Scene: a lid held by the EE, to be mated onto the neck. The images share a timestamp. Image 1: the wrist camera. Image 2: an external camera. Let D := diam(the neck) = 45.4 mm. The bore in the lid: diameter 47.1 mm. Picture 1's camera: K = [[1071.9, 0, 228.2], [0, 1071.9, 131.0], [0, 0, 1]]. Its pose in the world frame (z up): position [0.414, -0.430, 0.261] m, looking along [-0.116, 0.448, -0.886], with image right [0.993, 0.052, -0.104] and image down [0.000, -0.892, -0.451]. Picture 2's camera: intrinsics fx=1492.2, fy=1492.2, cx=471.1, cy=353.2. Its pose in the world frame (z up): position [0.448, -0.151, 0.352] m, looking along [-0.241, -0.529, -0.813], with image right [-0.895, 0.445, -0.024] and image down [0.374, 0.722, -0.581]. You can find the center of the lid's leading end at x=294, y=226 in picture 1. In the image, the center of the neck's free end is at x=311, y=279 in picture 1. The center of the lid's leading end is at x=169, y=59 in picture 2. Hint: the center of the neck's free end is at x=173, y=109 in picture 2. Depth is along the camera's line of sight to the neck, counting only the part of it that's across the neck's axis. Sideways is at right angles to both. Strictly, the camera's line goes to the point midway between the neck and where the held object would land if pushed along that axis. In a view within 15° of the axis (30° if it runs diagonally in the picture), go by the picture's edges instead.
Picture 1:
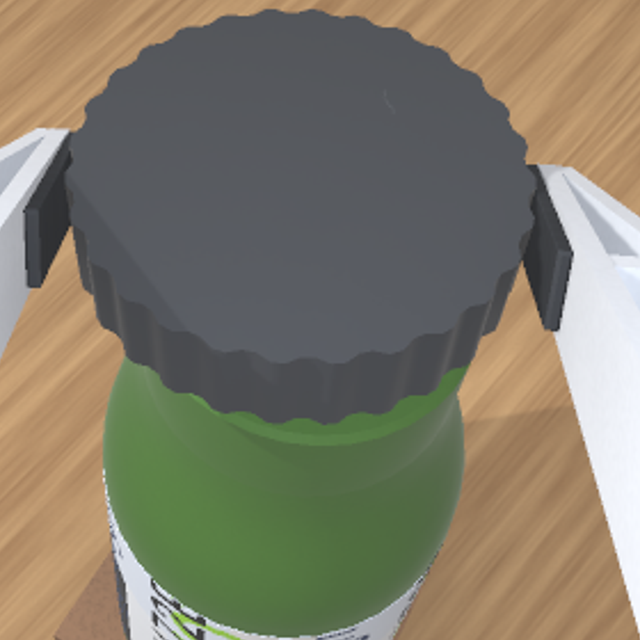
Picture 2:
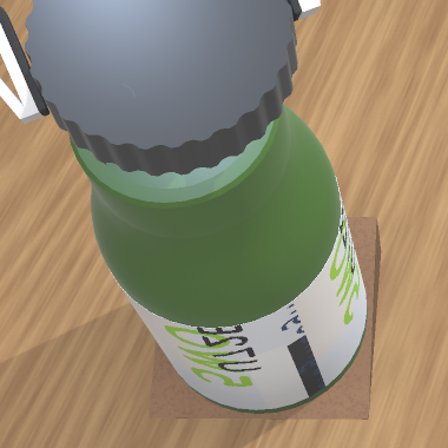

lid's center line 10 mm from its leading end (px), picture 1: x=298, y=171
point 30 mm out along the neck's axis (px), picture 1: x=338, y=130
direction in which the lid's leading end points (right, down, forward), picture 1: [0.00, 0.68, 0.73]
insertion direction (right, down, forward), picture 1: [-0.04, 0.65, 0.76]
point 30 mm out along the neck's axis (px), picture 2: x=139, y=33
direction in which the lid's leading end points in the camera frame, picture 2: [-0.03, 0.32, 0.95]
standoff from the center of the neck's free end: 14.5 mm
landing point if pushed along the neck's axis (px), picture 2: x=184, y=94
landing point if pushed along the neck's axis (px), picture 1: x=284, y=291
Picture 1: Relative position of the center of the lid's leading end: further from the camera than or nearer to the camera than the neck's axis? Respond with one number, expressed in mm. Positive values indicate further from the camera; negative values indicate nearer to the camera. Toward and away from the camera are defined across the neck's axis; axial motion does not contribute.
-2.5
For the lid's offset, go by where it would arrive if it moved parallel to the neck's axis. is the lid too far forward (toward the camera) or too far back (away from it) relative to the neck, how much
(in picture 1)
too far forward, 2.5 mm
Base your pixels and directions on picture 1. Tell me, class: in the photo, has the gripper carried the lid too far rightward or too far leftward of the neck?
It has carried it too far leftward.
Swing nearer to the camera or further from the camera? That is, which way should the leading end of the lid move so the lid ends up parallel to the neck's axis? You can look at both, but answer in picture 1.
further
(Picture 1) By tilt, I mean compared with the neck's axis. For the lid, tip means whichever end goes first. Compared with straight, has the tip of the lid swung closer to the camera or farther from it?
closer
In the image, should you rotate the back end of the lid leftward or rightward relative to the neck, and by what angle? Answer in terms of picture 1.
Rightward, 3°
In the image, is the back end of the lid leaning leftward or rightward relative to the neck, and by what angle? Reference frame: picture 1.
Leftward, 3°
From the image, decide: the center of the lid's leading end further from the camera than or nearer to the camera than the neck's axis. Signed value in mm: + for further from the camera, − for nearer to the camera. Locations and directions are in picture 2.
2.3
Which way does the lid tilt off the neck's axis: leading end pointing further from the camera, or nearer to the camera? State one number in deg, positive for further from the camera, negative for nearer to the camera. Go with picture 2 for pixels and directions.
2
